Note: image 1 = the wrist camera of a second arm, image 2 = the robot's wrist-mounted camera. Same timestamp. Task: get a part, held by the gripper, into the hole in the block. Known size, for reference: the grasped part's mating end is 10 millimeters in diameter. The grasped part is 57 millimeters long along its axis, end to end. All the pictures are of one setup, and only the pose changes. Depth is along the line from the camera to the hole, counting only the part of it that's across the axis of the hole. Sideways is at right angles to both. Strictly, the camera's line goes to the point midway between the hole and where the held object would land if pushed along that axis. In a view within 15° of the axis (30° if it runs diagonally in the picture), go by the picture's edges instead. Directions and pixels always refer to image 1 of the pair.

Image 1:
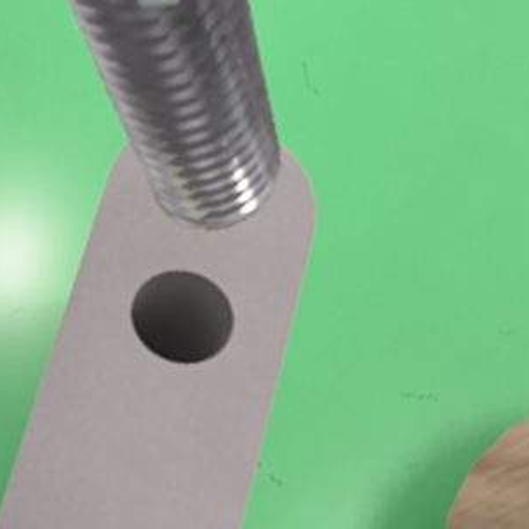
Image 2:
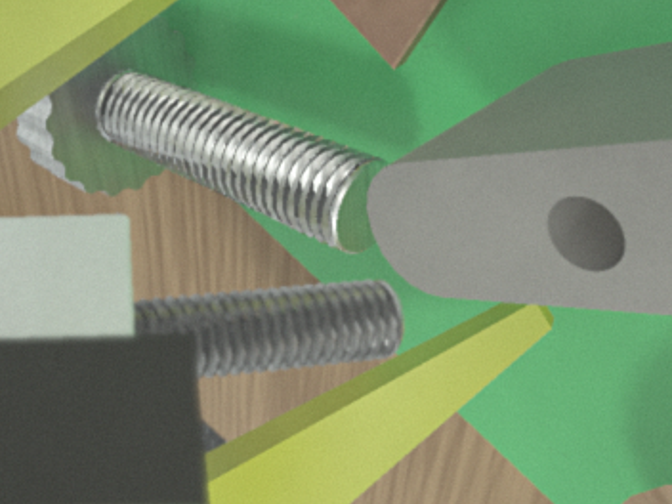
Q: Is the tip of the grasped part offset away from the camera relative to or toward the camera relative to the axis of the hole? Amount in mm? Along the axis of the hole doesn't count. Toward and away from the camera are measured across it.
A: Toward, 5.9 mm

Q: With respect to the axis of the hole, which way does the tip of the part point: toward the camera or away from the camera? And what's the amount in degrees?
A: Away, 14°

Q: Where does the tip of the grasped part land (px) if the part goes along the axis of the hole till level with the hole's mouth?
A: (134, 349)

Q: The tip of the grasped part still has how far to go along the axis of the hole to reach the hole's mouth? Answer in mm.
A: 31.1 mm

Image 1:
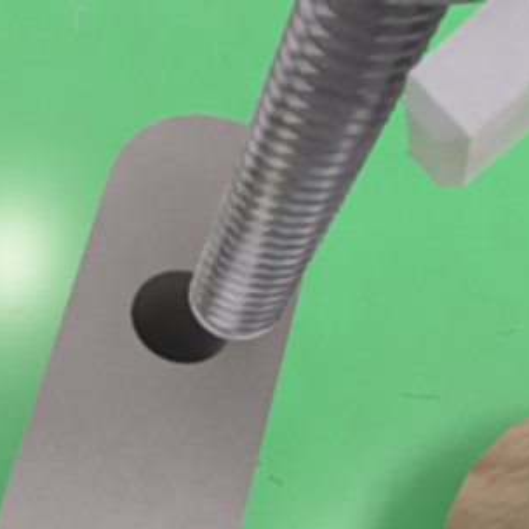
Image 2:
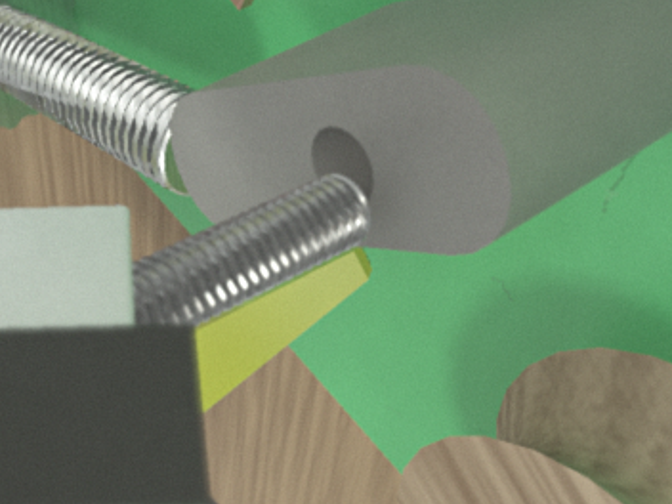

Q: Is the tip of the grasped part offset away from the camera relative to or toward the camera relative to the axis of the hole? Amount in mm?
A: Away, 2.7 mm

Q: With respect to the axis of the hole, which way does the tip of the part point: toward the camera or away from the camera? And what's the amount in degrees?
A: Toward, 1°

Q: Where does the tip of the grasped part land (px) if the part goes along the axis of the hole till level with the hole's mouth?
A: (227, 314)

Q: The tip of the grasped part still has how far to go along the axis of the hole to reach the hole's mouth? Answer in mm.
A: 2.9 mm

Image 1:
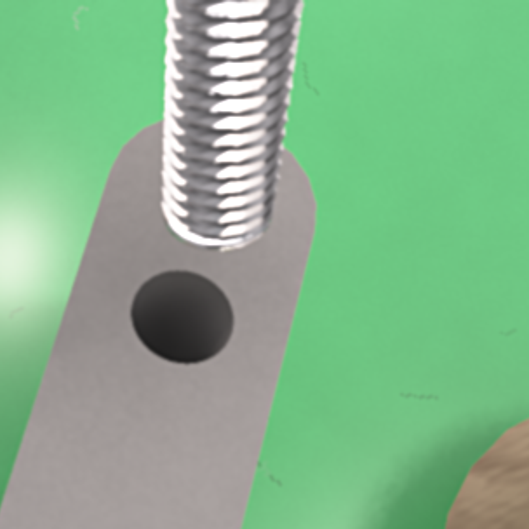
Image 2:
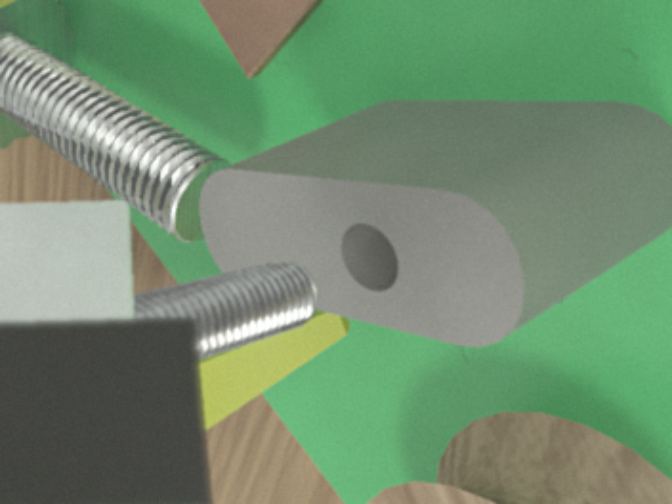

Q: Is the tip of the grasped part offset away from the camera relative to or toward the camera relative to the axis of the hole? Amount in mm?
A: Away, 0.6 mm

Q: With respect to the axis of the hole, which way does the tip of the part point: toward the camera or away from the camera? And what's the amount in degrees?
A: Toward, 9°

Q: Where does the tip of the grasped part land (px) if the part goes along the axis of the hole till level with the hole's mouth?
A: (172, 305)

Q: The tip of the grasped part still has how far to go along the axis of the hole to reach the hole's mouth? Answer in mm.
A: 17.5 mm
